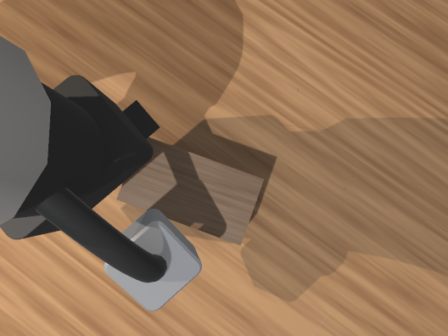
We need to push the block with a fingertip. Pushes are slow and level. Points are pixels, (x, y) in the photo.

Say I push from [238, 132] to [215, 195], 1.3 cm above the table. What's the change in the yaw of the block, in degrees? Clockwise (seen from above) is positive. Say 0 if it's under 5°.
39

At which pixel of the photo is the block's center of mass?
[193, 189]

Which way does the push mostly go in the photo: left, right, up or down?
down
